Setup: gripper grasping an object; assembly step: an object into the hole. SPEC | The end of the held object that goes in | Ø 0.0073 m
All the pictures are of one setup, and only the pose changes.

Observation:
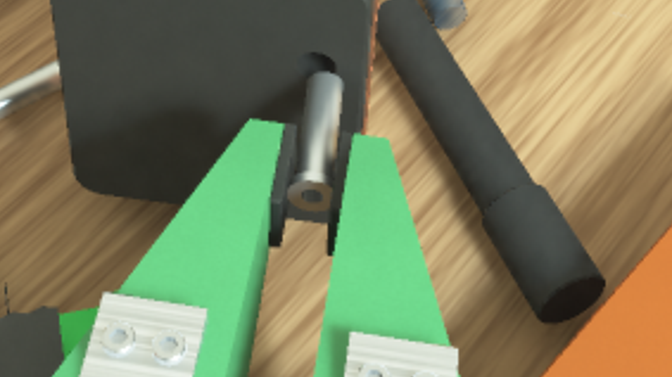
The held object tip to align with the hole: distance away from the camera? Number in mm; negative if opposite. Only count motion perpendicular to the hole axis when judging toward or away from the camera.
-3
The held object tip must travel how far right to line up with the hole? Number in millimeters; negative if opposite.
-2
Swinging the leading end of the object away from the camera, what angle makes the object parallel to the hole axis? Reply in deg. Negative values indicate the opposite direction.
0
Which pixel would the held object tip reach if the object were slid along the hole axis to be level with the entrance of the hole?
[326, 78]

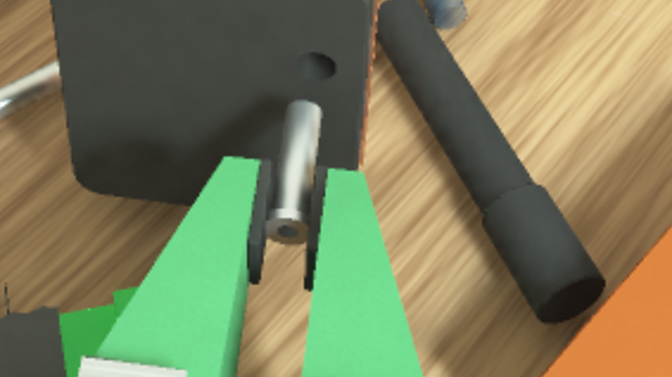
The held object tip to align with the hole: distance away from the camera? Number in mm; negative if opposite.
-6
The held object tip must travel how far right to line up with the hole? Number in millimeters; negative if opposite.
1
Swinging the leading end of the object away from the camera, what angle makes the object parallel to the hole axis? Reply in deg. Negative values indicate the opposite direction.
3
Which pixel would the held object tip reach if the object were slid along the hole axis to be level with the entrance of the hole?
[308, 84]

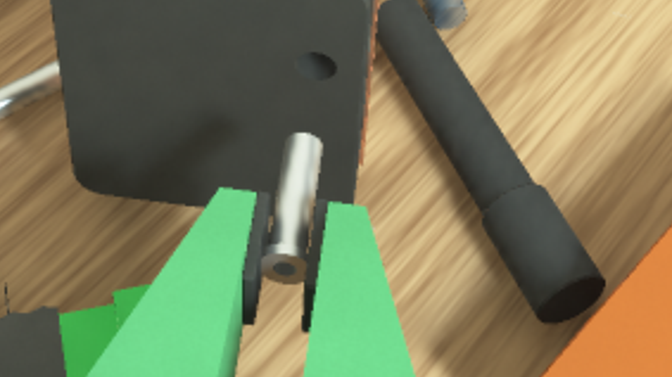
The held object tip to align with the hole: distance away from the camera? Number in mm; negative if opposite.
0
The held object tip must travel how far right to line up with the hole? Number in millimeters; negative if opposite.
0
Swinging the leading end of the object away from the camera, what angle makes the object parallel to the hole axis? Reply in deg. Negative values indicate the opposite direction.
0
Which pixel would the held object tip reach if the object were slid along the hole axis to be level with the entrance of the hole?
[316, 66]

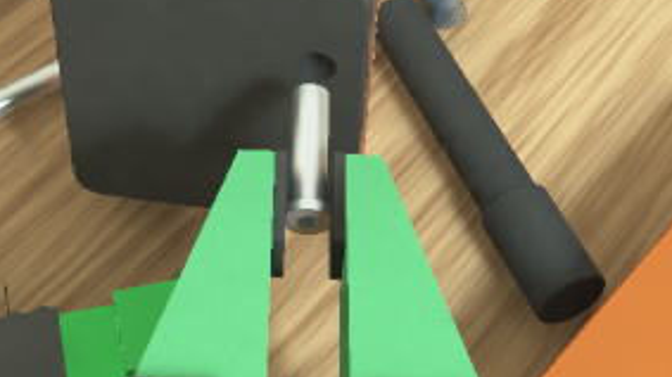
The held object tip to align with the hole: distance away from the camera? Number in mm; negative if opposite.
3
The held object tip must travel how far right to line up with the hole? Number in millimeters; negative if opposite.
0
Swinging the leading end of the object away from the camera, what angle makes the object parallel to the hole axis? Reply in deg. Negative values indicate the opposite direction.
6
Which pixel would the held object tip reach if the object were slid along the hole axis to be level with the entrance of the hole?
[316, 57]

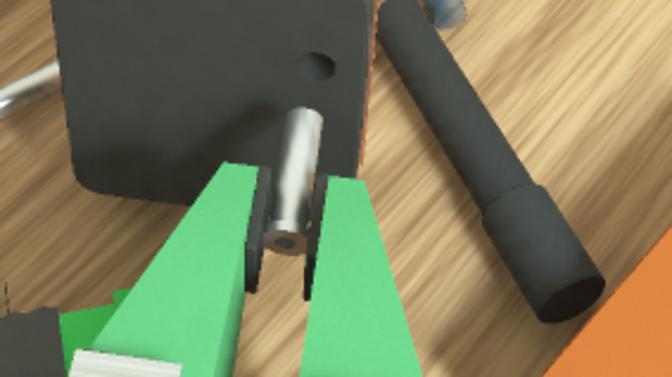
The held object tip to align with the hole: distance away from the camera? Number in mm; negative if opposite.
-5
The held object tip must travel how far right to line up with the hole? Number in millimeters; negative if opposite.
1
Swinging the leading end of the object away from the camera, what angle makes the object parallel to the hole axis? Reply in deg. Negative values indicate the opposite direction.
6
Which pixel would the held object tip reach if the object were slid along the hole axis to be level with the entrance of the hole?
[310, 81]

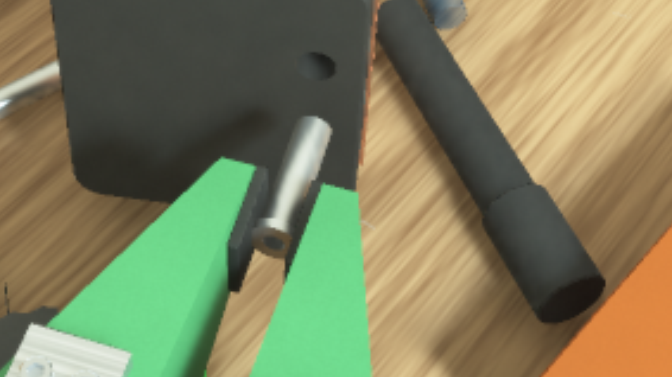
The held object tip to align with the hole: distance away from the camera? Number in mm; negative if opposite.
-4
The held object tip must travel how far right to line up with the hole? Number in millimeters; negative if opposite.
-1
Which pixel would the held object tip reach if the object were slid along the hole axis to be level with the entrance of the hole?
[321, 79]

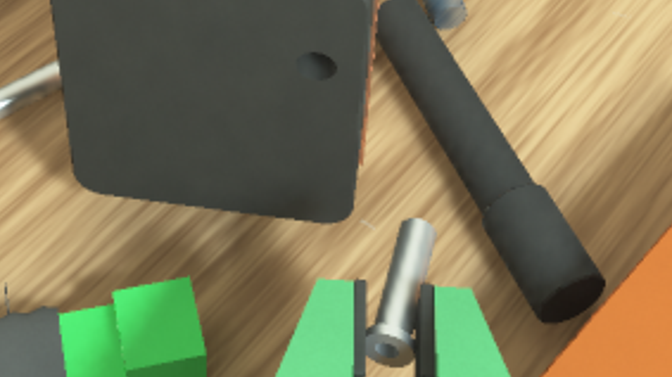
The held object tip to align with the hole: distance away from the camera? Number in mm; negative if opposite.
-15
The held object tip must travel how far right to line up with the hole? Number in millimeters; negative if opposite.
-24
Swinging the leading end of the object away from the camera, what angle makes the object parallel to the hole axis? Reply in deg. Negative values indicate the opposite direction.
-4
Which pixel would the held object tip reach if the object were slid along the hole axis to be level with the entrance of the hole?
[426, 126]

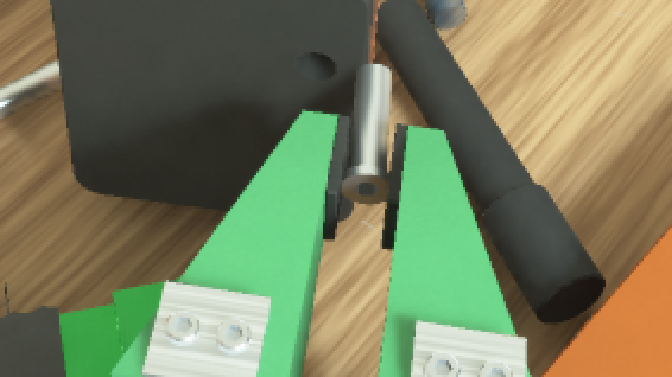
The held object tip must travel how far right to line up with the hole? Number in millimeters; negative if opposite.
-12
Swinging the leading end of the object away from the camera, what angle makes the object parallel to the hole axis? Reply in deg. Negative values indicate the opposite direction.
1
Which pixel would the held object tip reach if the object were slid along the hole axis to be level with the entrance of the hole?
[374, 73]
